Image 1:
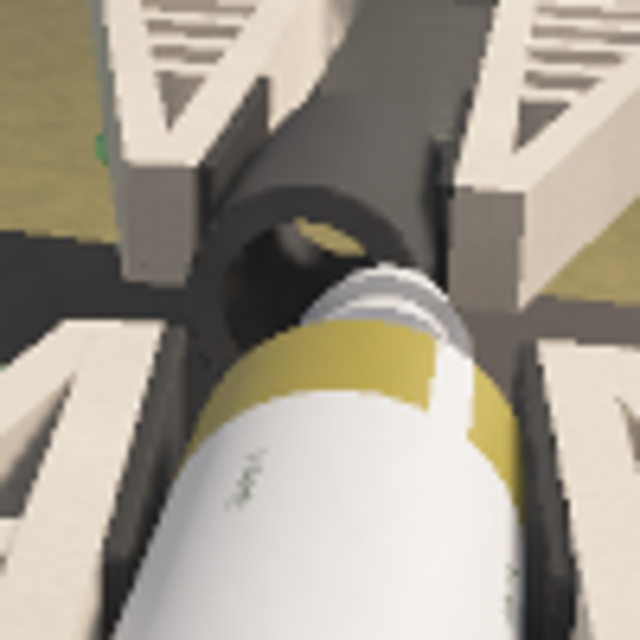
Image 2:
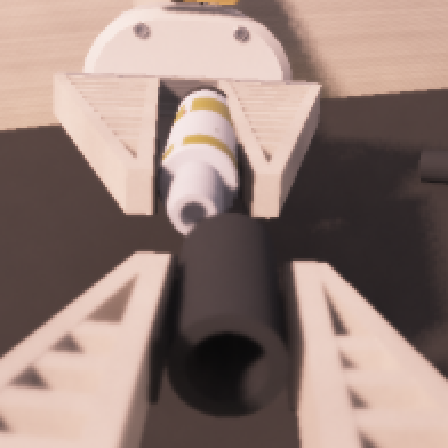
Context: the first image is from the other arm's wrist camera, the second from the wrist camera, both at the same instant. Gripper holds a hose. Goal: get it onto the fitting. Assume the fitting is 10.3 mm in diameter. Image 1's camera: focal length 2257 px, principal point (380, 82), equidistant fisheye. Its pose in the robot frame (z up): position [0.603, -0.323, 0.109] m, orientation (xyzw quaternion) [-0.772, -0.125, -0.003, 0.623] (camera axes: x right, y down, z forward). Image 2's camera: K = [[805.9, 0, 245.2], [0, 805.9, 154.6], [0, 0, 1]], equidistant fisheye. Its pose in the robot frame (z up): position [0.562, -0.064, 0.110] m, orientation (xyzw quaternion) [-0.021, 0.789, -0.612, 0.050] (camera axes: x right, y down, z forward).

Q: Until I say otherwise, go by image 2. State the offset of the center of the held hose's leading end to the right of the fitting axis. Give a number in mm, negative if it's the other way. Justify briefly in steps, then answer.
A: Leading end at (228, 255), fitting at (193, 215)
Gap along the axis ≈ 12.0 mm
Pushed straight on, it lands at (227, 232)
Its miss has a component of 34.9 px right
Scale that way ≈ 5.59 px/mm
Offset = 34.9 / 5.59 = 6.2 mm
Answer: 6.2
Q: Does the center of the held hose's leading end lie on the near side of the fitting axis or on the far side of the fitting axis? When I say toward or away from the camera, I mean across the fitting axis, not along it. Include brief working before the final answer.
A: Image 2: leading end at (228, 255), fitting at (193, 215)
Image 1: leading end at (303, 302), fitting at (388, 331)
Let g be the gap along the axis, d the offset away from image 2's camera, and s the offset to the right in image 2
s ≈ 6.2 mm
In image 2 it looks 5.9 mm out along the axis: 0.3 g + 0.95 d - 0.07 s = 5.9
In image 1 it looks 0.7 mm out along the axis: 0.35 g - 0.93 d - 0.13 s = 0.7
Solving: g = 12.0 mm, d = 2.9 mm
Answer: Far side
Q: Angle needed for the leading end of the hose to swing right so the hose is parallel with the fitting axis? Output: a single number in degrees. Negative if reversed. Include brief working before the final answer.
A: Leading end at (228, 255)
30 mm back along its center line: (227, 348)
If it were straight, that would be at (229, 334)
The difference has a component of 1.0 px left
At about 7.65 px/mm, that's 1.0 / 7.65 = 0.1 mm
Its tail end leans asin(0.1 / 30) = 0° that way
Answer: 0
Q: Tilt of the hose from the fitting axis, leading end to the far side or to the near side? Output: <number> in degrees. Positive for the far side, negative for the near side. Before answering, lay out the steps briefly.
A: If it were straight, the hose would be seen about 20° from end-on
It's seen about 24° from end-on
Its tail end leans 24 - 20 = 4° to the far side, so its leading end points to the near side
Answer: -4
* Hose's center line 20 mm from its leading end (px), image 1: (332, 231)
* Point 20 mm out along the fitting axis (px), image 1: (409, 229)
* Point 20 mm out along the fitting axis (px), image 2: (189, 253)
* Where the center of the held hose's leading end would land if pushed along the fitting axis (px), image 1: (282, 368)
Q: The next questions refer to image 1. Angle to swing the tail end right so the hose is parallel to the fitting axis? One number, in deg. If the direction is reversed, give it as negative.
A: -1
